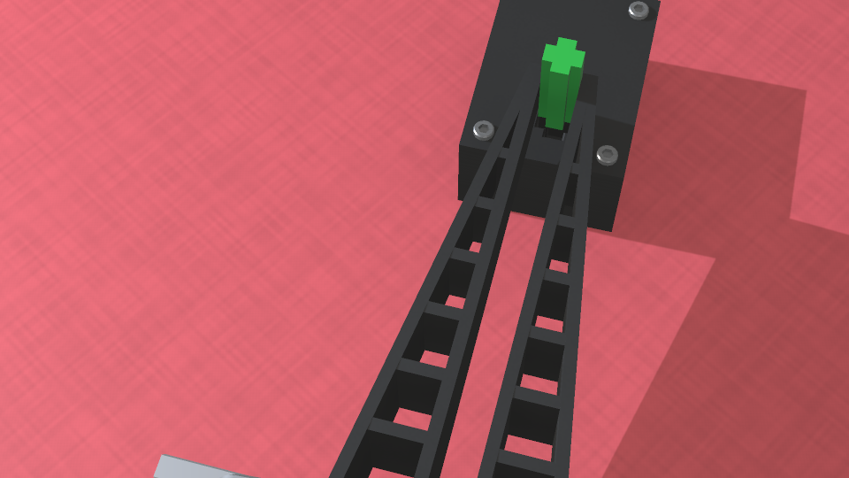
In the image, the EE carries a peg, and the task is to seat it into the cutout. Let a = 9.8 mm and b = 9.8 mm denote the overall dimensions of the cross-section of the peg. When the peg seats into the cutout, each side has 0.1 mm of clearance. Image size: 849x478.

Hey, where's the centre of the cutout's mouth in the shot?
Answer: (556, 122)
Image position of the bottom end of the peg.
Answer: (557, 112)
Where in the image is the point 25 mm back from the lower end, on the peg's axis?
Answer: (562, 64)
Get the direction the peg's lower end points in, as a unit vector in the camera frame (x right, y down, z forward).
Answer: [0.05, 0.39, 0.92]
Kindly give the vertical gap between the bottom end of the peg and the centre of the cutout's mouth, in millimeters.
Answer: 4.6 mm
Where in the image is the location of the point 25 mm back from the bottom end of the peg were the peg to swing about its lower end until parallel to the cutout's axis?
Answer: (565, 54)
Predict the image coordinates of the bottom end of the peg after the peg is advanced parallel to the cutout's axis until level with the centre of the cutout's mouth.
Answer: (556, 122)
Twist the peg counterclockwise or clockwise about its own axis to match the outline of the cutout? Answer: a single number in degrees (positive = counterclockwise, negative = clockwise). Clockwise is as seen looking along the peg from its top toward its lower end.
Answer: 1
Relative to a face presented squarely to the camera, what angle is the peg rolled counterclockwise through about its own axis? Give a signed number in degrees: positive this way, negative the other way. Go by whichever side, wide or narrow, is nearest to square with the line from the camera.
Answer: -8
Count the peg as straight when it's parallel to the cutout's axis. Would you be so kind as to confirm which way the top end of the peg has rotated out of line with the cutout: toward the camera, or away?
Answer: Toward
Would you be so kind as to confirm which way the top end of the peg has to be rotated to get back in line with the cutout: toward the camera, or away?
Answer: Away
